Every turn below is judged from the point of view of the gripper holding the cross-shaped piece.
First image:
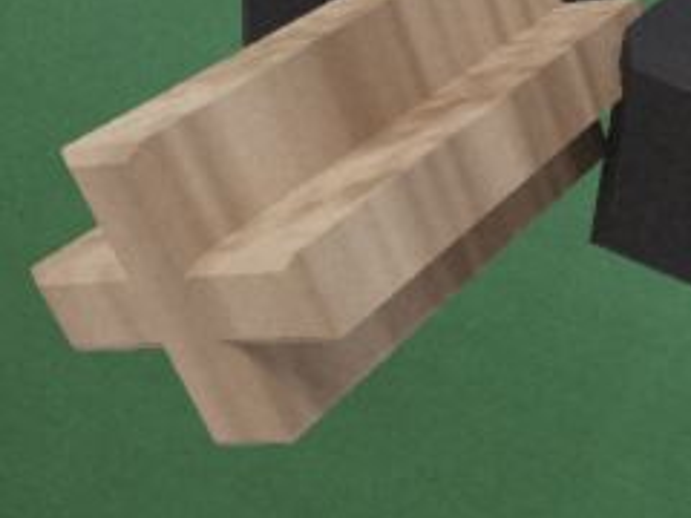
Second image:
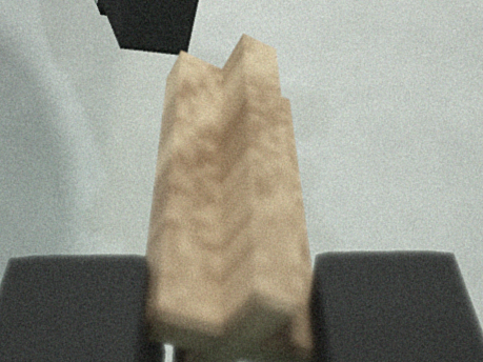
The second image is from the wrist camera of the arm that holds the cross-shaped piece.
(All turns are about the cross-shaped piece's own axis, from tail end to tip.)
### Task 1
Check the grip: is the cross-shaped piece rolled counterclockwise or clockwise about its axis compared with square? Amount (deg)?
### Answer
29 degrees clockwise
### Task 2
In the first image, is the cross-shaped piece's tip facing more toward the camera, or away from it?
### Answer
toward
